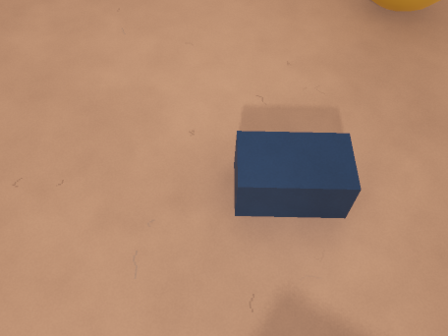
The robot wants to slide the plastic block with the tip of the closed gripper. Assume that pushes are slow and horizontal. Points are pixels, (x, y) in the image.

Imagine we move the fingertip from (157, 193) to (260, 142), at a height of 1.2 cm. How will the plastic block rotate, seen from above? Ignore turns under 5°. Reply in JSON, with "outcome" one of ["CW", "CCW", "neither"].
{"outcome": "CW"}
